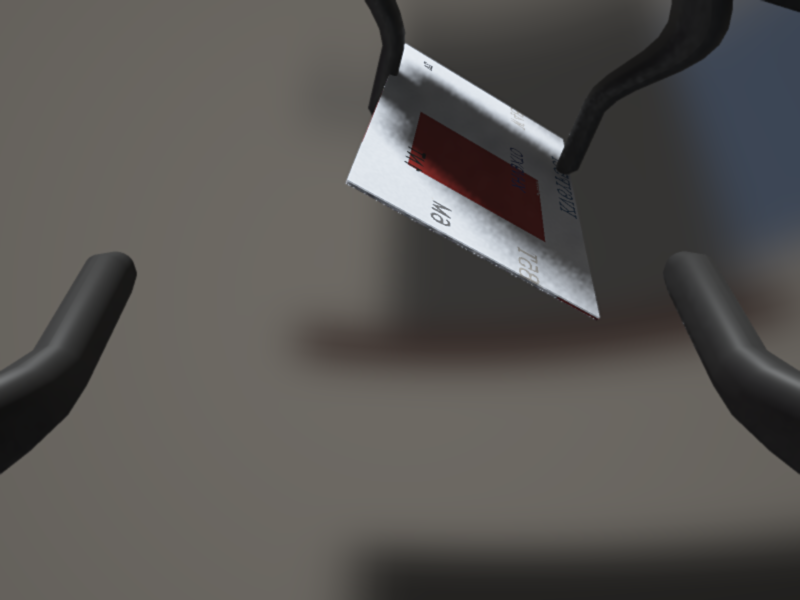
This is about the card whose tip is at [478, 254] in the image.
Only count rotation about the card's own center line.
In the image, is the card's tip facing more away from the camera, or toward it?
Toward
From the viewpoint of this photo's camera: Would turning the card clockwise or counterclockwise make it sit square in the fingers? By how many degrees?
15° counterclockwise
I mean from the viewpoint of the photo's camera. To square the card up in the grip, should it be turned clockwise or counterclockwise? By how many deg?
15° counterclockwise
